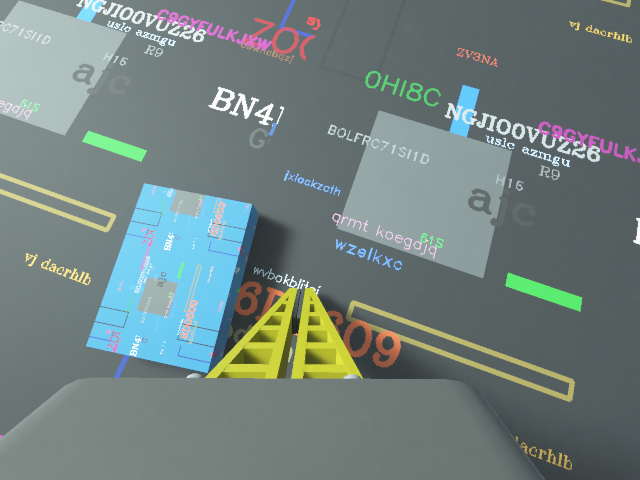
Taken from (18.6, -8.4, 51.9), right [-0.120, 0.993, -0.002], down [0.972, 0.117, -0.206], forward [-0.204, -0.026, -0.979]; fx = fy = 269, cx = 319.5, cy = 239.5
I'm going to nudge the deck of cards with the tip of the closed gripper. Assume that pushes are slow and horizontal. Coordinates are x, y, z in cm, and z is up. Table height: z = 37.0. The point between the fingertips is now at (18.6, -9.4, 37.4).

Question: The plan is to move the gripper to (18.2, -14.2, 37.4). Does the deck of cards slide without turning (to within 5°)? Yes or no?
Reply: Yes
